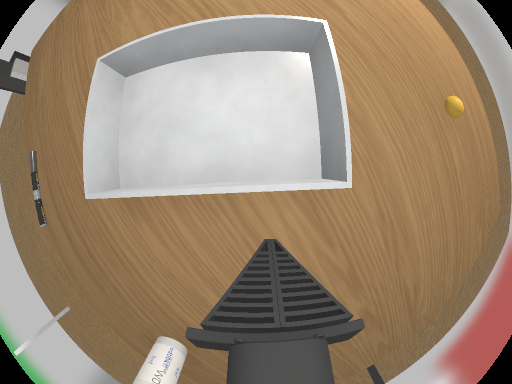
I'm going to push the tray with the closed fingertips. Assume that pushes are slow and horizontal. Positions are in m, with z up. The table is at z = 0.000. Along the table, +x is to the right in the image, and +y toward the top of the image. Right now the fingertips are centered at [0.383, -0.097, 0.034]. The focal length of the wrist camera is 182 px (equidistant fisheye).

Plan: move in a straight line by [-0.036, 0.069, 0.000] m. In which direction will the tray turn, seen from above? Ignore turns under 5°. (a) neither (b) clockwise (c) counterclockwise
a

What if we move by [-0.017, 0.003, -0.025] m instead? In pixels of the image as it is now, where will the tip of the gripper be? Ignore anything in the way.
[248, 229]

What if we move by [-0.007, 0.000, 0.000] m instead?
[259, 244]
